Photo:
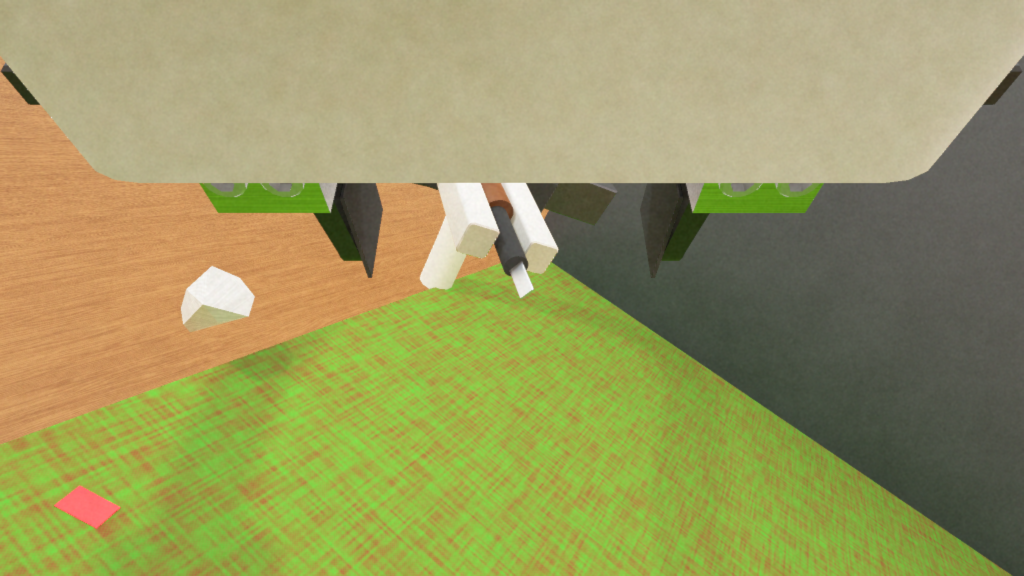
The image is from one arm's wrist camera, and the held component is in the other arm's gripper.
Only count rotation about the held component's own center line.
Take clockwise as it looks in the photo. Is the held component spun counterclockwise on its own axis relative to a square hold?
No
